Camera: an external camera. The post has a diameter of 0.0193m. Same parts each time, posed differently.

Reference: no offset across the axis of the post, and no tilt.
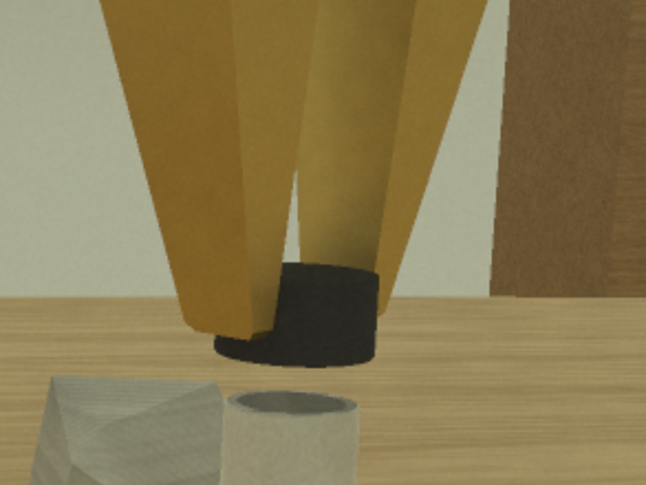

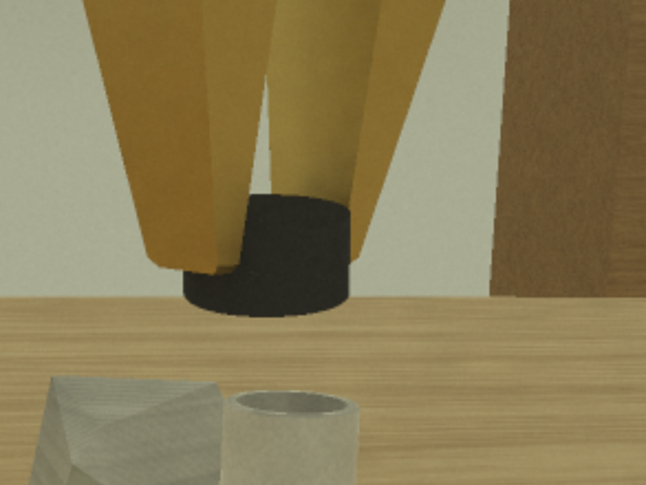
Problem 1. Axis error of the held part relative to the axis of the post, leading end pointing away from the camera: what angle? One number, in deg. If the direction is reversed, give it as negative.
8

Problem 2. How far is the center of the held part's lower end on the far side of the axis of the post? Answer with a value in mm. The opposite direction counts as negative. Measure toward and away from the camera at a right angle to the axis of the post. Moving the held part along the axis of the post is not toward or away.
-6.1

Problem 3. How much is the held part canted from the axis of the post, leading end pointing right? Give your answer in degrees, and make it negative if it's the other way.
2
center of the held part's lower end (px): [266, 295]
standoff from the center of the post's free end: 15.8 mm

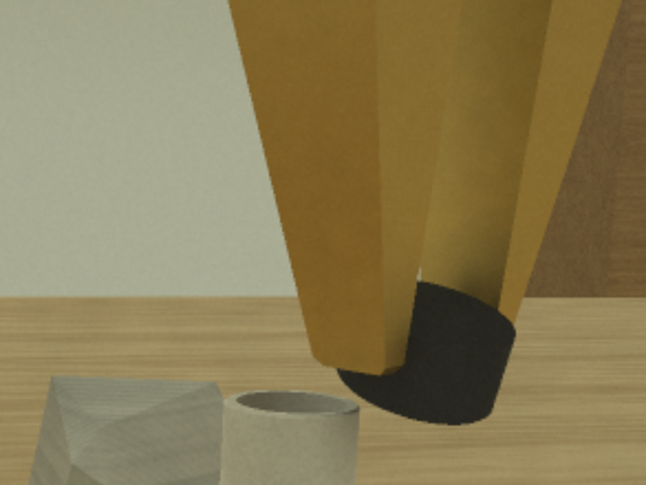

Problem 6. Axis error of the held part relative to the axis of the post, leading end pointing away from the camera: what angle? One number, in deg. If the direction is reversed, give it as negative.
13

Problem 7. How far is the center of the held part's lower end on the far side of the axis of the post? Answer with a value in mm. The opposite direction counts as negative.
-2.1

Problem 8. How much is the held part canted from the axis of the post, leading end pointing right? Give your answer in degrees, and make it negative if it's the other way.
-11
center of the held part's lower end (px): [414, 387]
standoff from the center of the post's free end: 3.4 mm

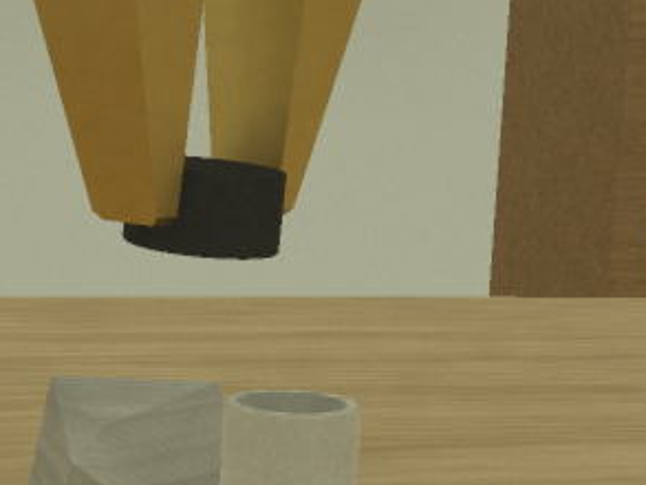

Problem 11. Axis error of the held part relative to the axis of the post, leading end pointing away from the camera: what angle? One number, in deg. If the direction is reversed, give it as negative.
2

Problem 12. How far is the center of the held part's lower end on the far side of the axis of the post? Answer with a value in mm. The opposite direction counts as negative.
10.6

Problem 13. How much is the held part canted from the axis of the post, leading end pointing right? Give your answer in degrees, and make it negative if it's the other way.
-3
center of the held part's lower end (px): [200, 245]
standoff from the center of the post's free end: 20.3 mm

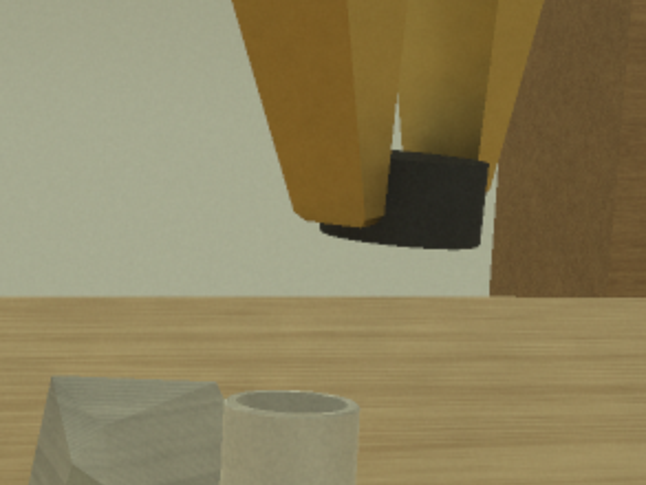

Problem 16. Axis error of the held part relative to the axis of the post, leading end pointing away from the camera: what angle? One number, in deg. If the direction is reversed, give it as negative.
0

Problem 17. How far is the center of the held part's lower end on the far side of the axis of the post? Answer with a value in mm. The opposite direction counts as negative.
3.3

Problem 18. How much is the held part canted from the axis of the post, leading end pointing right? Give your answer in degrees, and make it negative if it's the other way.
-3
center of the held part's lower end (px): [399, 238]
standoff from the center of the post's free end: 23.4 mm

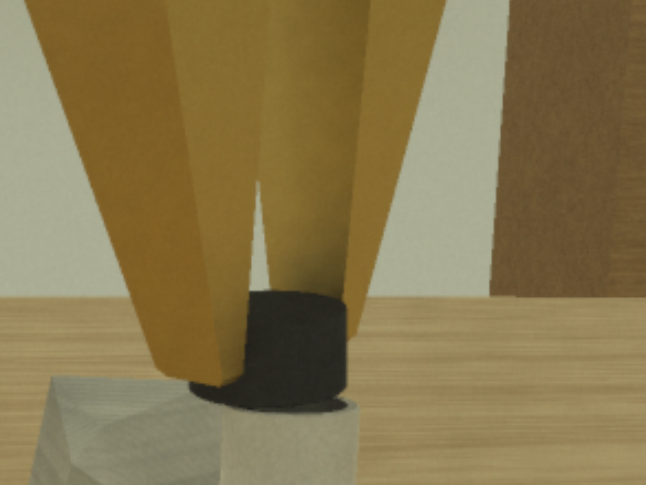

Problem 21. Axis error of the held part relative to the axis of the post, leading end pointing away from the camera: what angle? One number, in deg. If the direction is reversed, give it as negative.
5

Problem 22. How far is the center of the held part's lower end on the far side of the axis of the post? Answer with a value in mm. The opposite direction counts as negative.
2.7

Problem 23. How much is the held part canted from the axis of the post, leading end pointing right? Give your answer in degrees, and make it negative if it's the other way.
3
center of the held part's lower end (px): [267, 386]
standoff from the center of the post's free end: 1.5 mm
